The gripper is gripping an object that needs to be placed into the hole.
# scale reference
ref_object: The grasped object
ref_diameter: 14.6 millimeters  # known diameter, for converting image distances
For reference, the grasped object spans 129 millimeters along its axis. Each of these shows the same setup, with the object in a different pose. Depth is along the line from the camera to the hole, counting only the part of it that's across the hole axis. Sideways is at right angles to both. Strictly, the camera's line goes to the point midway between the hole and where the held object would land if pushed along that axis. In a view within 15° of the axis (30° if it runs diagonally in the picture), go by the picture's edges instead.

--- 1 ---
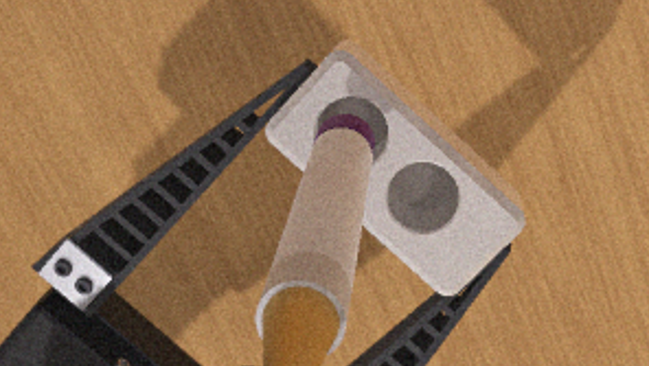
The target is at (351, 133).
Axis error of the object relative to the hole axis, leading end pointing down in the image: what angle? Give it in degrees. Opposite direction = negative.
-5
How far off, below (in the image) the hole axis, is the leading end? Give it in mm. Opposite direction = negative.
0
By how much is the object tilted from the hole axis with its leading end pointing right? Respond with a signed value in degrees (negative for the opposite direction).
-1
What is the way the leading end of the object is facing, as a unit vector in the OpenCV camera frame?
[0.08, -0.34, 0.94]

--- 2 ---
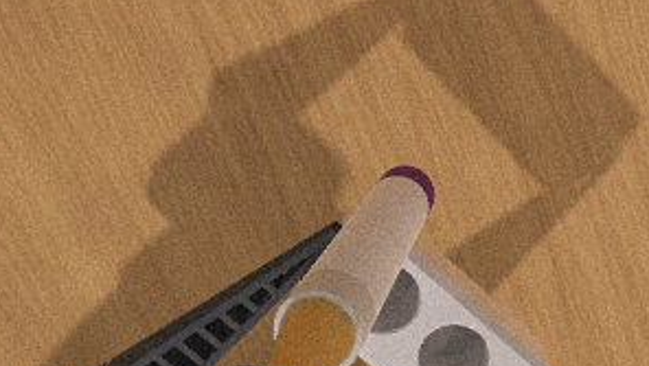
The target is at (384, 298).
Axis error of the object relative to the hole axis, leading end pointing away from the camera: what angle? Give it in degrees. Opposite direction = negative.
+3
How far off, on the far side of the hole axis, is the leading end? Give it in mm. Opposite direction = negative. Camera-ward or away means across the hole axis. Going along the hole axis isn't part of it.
-28
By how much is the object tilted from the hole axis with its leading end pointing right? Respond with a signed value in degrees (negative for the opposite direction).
+11
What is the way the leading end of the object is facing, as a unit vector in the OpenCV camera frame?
[0.21, -0.23, 0.95]

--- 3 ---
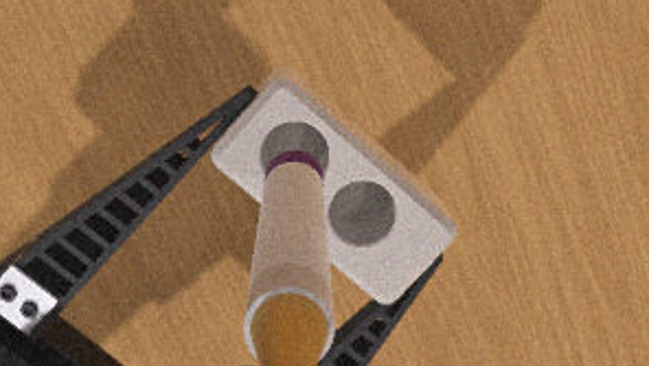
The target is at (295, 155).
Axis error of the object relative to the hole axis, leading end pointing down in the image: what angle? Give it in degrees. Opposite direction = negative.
0
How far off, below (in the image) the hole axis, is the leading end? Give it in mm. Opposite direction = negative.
0
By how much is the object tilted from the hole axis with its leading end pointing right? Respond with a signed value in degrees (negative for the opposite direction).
0
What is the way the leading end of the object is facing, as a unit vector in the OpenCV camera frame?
[-0.03, -0.26, 0.97]

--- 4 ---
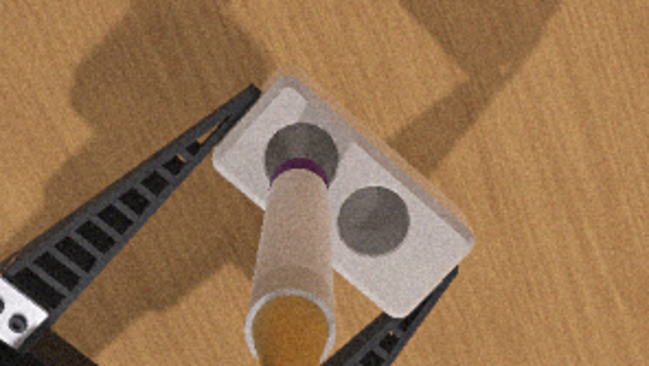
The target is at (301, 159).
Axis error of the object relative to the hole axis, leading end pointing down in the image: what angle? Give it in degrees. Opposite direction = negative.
+1
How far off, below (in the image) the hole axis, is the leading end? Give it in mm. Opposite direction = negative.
+5
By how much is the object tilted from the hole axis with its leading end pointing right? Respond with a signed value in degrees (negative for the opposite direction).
+1
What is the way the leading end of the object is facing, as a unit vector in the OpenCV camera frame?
[-0.02, -0.24, 0.97]

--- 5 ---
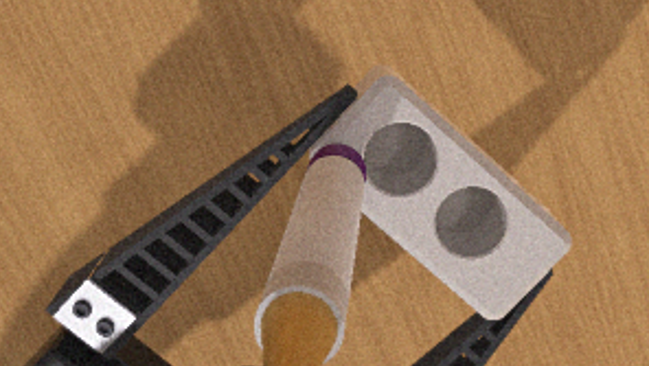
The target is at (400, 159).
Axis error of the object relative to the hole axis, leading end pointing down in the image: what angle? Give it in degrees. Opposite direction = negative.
-2
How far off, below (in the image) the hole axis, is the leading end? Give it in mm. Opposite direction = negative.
+2
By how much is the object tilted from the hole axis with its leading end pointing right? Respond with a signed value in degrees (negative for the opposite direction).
+6
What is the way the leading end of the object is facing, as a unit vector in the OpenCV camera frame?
[0.06, -0.27, 0.96]

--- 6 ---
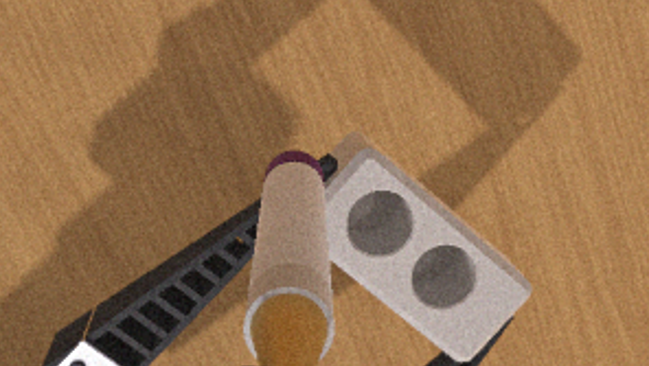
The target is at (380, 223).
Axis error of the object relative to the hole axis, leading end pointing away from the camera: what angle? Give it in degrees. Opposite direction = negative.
+4
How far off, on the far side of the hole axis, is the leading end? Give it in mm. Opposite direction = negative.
-29
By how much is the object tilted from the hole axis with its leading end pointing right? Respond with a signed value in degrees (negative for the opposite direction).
+6
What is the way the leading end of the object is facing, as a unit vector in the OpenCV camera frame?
[-0.03, -0.26, 0.97]

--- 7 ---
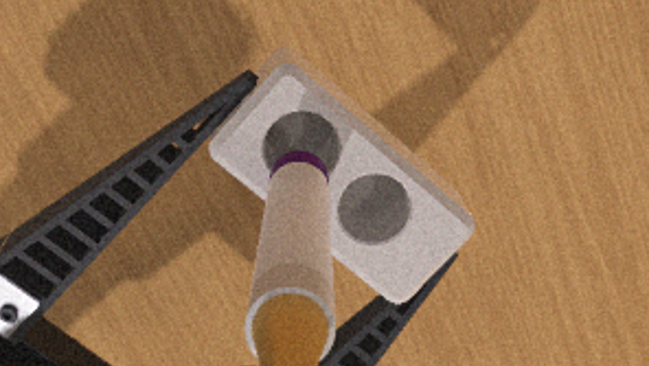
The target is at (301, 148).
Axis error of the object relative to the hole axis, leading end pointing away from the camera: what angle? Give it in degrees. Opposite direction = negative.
+4
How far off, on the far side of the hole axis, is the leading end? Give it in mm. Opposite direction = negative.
+7
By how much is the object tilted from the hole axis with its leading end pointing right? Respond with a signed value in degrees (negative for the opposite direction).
+3
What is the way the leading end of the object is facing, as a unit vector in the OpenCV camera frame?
[-0.02, -0.26, 0.97]

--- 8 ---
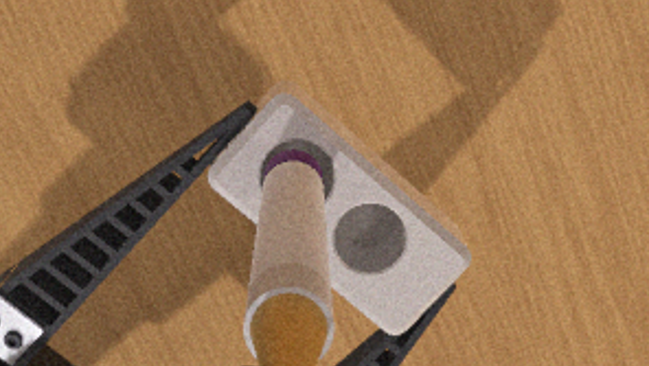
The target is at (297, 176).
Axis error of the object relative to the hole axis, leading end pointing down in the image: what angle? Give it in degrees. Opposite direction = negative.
0
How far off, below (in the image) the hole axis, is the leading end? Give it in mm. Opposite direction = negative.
-1
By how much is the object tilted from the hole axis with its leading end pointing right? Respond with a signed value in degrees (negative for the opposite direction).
0
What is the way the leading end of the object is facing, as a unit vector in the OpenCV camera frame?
[-0.04, -0.26, 0.96]
